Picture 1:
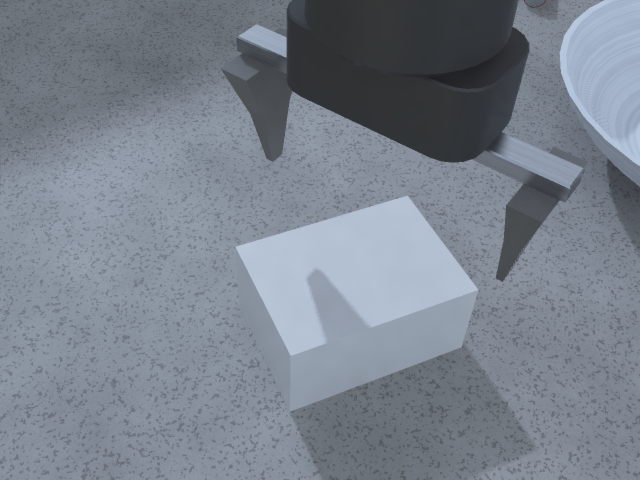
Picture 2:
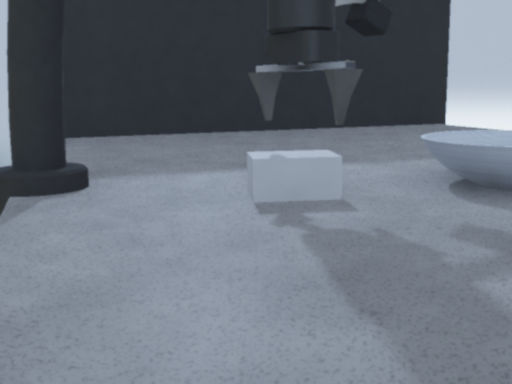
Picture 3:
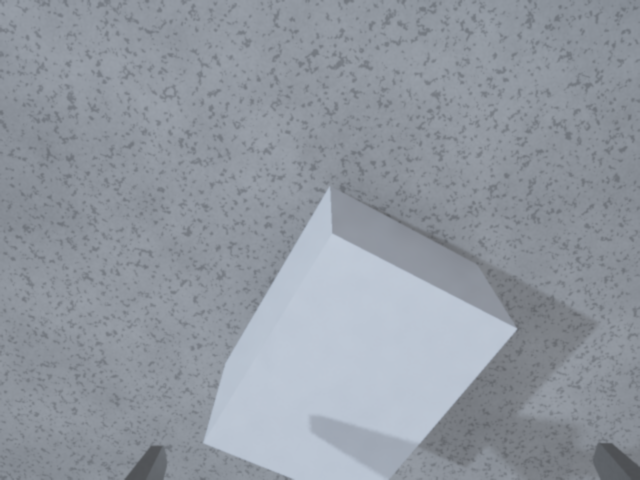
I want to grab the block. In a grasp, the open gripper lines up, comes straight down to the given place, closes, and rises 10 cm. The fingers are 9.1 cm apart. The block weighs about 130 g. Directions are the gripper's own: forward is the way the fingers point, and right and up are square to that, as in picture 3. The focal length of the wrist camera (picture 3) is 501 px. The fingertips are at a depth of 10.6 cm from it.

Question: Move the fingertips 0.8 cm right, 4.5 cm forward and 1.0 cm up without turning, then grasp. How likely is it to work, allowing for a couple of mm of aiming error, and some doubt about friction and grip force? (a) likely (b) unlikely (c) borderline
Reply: a
